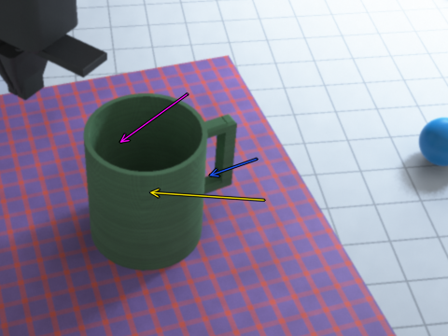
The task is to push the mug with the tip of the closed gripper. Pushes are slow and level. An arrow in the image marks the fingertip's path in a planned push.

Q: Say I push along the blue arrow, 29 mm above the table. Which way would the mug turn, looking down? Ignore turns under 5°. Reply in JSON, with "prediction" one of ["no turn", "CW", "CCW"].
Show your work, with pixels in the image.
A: The push goes from [256, 159] to [210, 175].
In the image, it goes mostly left.
The center of mass is at [153, 186]. Projected to the push's height, it's at [153, 197].
The push's line passes through the center of mass.
Pushing left, through the center of mass, slides it with almost no turn.
Answer: {"prediction": "no turn"}
